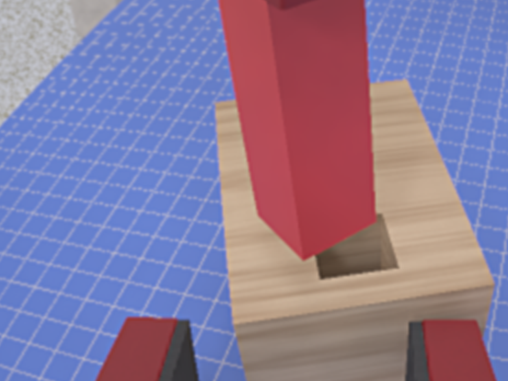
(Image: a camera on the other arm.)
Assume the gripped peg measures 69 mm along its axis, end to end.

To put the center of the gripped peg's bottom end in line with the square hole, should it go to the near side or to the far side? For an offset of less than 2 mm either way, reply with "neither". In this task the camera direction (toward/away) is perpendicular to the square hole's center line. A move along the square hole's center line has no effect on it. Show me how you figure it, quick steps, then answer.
Bottom at (315, 218), square hole at (352, 245)
Gap along the axis ≈ 14.5 mm
Pushed straight in, it lands at (319, 277)
Its miss has a component of 30.8 px to the near side
Scale that way ≈ 4.12 px/mm
Offset = 30.8 / 4.12 = 7.5 mm
Answer: Far side
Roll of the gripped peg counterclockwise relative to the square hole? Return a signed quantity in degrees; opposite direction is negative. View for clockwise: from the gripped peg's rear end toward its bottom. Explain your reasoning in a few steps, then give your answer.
Across its bottom, its midline runs from (279, 237) to (350, 200)
Matched to the square hole, that would run from (273, 225) to (358, 211)
So it's rolled about 26° counterclockwise
Answer: +26
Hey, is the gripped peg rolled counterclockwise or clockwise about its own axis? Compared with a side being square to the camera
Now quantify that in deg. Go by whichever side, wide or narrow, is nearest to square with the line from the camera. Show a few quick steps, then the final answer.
Across its bottom, its midline runs from (279, 237) to (350, 200)
Square to the camera, that would run from (273, 223) to (358, 213)
So it's rolled about 29° counterclockwise
Answer: Counterclockwise, 29 degrees
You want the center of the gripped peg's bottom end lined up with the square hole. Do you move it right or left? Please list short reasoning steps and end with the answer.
Bottom at (315, 218), square hole at (352, 245)
Gap along the axis ≈ 14.5 mm
Pushed straight in, it lands at (319, 277)
Its miss has a component of 33.9 px left
Scale that way ≈ 5.56 px/mm
Offset = 33.9 / 5.56 = 6.1 mm
Answer: Right
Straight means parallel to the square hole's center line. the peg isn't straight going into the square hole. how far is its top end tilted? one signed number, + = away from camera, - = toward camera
+3°
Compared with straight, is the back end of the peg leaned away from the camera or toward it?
Away from the camera
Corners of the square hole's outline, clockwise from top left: (308, 223), (382, 213), (399, 268), (319, 280)
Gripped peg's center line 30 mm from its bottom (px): (296, 54)
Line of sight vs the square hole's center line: 43 degrees
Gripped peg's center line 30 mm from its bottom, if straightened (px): (305, 59)
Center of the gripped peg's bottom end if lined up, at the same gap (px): (351, 186)
